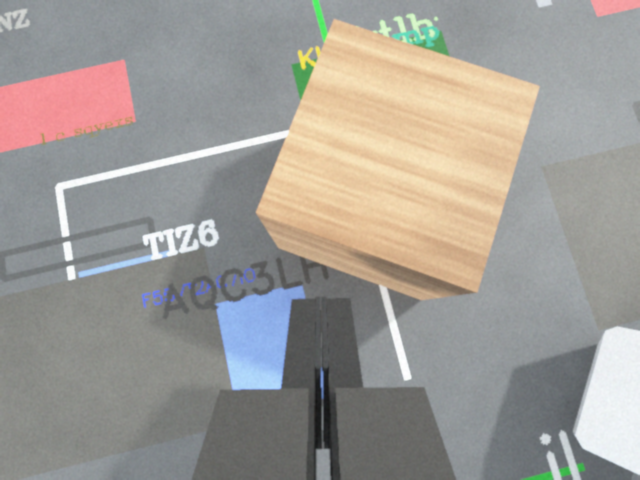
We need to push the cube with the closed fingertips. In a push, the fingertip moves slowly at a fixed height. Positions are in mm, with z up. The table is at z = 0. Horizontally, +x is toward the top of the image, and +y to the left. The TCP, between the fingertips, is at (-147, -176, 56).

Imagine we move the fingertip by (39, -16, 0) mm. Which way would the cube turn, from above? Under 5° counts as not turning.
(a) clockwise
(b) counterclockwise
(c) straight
c

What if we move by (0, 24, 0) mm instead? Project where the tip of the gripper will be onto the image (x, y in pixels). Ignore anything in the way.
(235, 331)

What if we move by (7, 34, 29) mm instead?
(166, 303)

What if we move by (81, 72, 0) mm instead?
(95, 70)
